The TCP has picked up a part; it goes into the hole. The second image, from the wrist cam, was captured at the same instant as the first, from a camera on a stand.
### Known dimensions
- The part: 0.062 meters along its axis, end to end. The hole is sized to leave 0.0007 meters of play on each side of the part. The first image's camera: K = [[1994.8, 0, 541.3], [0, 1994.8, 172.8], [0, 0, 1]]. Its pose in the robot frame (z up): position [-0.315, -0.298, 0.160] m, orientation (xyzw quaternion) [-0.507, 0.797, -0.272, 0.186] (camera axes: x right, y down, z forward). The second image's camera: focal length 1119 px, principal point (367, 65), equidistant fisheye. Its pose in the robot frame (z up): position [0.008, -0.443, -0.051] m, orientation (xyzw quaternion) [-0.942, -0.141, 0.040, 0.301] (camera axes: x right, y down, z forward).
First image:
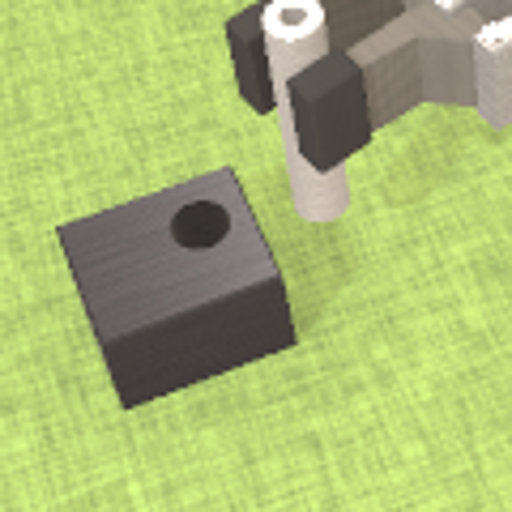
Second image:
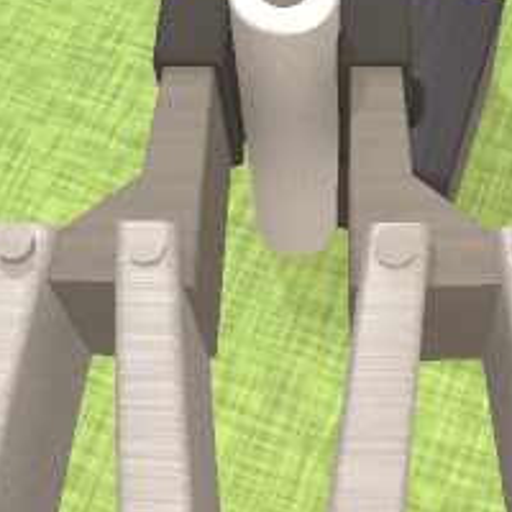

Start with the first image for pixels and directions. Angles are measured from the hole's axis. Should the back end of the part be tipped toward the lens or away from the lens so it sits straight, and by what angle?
Toward the lens, 2°
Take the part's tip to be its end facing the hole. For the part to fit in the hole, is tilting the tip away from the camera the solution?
Yes
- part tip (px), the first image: (322, 200)
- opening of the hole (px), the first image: (200, 224)
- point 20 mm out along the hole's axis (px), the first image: (186, 172)
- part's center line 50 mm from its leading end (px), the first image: (298, 55)
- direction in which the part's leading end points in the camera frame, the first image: [0.02, 0.65, 0.76]
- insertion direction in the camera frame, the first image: [0.02, 0.62, 0.78]
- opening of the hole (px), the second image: (387, 101)
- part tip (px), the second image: (296, 219)
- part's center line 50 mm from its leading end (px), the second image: (286, 45)
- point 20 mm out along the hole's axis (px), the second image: (390, 33)
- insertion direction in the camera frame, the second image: [-0.01, 0.58, 0.82]
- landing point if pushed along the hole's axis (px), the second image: (297, 225)
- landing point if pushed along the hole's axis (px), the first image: (323, 206)
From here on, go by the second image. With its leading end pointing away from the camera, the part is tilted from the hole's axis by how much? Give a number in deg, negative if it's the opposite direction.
1
